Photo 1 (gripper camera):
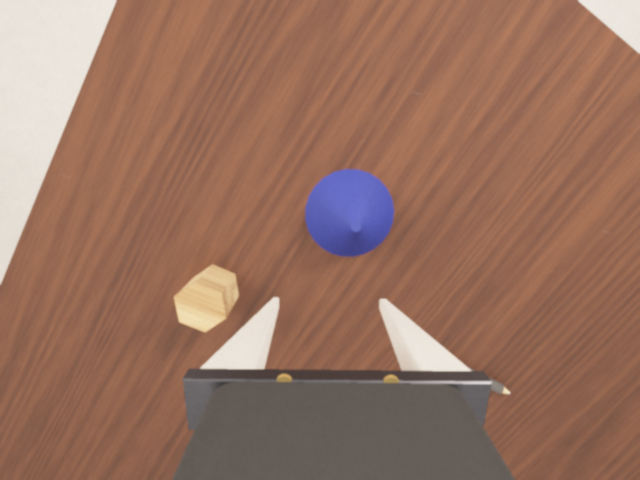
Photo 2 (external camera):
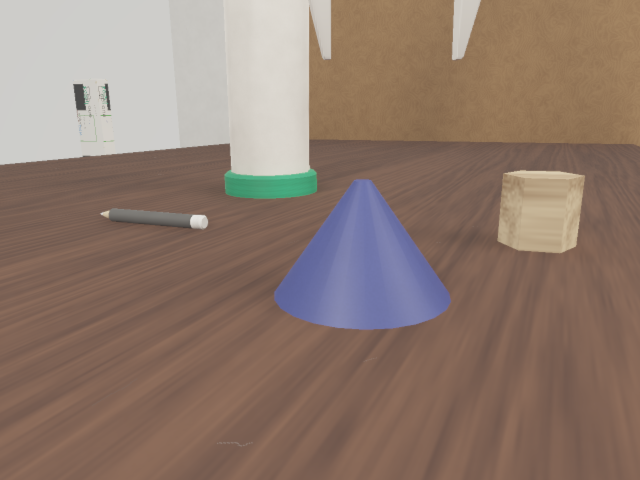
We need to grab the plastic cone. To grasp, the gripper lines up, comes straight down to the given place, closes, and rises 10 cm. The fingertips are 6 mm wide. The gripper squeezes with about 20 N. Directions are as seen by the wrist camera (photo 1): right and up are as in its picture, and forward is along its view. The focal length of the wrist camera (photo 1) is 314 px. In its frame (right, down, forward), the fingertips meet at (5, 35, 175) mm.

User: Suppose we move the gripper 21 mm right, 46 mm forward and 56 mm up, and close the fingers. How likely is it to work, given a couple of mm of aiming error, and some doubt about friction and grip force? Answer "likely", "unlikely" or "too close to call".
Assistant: unlikely
